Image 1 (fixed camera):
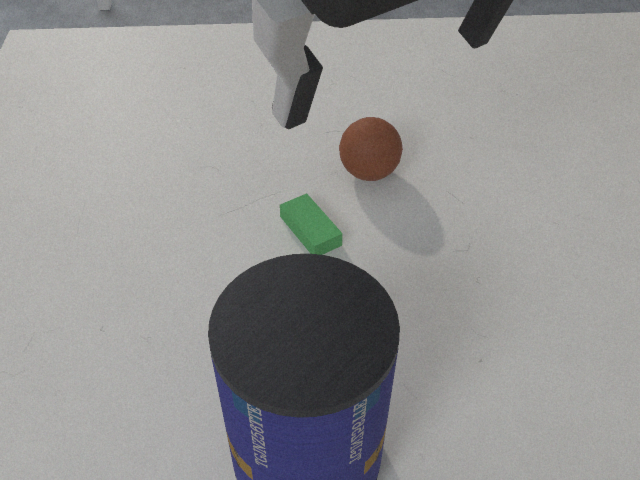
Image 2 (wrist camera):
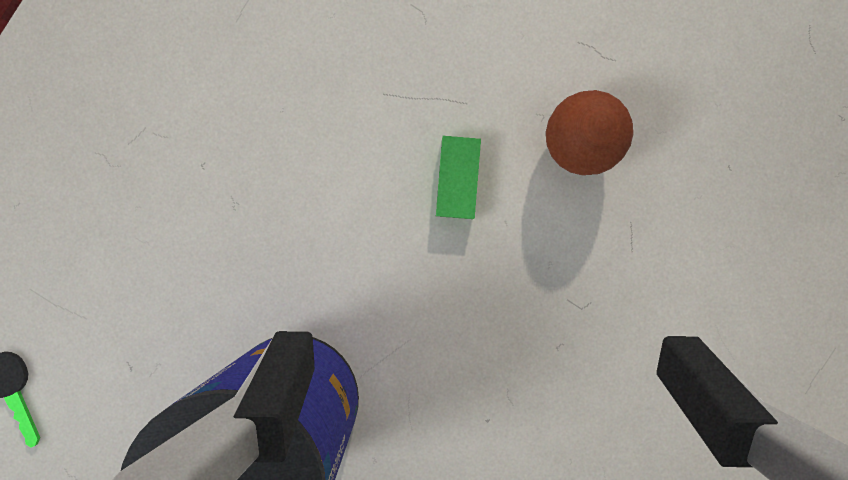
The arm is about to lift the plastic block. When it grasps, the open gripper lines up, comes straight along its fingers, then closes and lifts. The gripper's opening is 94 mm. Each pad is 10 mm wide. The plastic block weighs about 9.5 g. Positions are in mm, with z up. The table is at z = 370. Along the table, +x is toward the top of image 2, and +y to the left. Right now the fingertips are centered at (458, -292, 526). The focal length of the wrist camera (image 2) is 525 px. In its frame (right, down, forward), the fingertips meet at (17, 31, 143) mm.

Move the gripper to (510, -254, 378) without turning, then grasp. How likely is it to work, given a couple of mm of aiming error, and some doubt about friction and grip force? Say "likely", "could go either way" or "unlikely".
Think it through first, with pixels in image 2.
Open fingertips: (298, 196) and (468, 198)
Their height above the table: 8 mm
Way in: a finger hits the plastic block at (475, 212).
Answer: unlikely

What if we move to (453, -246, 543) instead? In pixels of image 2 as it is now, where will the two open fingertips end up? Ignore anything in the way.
(103, 388) and (499, 393)

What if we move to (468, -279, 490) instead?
(296, 298) and (573, 302)

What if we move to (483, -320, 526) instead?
(415, 257) and (759, 262)

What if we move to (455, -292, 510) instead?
(324, 350) and (635, 354)

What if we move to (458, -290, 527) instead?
(302, 353) and (652, 357)

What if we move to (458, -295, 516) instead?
(329, 343) and (651, 347)

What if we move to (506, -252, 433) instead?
(263, 197) and (474, 200)
